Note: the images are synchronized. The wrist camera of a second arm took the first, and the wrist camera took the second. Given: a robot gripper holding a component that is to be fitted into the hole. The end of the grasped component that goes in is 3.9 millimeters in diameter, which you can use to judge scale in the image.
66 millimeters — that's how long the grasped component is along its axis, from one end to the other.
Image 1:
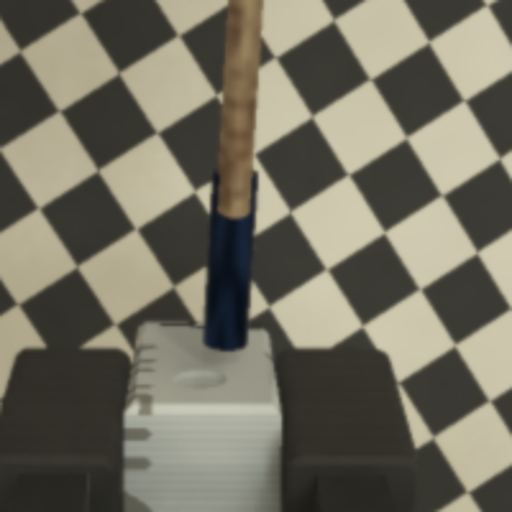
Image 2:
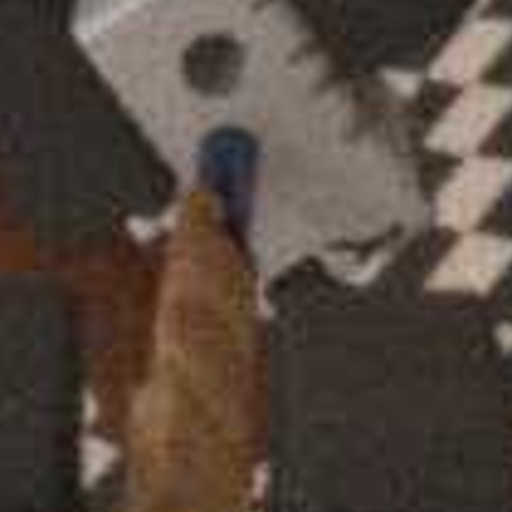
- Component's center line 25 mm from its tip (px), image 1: [242, 49]
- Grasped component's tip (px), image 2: [229, 151]
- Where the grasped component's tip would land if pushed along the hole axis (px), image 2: [229, 141]
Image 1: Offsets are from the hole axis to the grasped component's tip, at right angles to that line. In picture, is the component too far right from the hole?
Yes
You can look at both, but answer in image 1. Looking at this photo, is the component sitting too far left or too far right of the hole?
It's sitting too far right.
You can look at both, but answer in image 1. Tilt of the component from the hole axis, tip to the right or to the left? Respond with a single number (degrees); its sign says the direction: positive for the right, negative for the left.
-3
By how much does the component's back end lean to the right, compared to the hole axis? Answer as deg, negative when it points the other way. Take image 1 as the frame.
3
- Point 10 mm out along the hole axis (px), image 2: [216, 130]
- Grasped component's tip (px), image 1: [224, 343]
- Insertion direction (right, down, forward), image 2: [0.03, -0.37, 0.93]
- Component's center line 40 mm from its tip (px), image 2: [188, 494]
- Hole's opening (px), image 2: [215, 66]
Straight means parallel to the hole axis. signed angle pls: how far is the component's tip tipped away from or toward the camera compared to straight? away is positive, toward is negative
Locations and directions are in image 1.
+2°
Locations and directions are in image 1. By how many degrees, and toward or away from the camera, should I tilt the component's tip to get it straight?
2 degrees, toward the camera.
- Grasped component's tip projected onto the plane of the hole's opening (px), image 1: [224, 361]
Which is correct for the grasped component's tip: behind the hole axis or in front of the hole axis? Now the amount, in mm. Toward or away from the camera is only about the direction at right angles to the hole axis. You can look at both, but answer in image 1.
Behind, 4.6 mm
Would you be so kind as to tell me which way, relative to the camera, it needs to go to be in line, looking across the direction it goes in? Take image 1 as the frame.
Toward the camera
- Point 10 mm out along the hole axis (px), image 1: [200, 260]
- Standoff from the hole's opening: 1.5 mm
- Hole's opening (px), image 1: [200, 379]
